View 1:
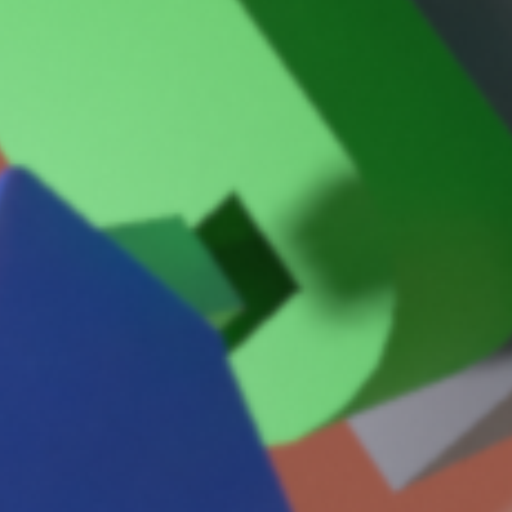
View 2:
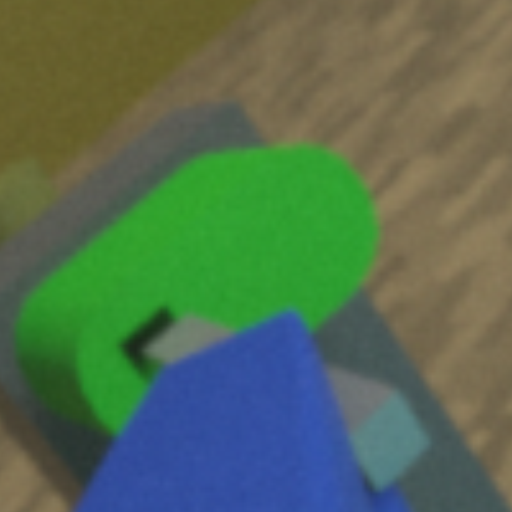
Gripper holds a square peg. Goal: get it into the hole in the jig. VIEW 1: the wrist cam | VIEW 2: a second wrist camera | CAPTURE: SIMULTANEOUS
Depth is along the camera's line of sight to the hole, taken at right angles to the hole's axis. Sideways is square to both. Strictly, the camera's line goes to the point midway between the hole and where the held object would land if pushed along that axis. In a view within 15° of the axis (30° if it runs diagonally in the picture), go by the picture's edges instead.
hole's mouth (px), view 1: (228, 275)
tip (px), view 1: (173, 294)
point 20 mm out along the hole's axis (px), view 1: (49, 322)
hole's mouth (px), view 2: (159, 349)
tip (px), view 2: (180, 354)
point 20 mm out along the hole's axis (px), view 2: (234, 365)
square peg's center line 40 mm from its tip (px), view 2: (380, 438)
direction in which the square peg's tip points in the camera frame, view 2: [-0.51, -0.01, 0.86]
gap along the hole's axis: 7 mm
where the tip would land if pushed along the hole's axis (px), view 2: (157, 349)
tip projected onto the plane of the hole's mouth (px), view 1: (228, 279)
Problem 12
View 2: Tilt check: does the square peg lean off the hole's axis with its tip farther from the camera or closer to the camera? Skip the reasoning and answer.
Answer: closer
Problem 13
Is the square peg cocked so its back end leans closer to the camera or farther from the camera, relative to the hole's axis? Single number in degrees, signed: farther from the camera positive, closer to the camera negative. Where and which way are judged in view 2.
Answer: 4
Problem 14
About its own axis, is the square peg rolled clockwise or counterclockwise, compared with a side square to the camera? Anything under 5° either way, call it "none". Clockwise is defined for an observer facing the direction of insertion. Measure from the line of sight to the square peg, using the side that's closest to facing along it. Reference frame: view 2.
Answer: clockwise
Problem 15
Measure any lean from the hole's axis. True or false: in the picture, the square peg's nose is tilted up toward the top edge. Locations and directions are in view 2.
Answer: True
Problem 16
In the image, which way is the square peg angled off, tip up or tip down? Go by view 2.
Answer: Tip up
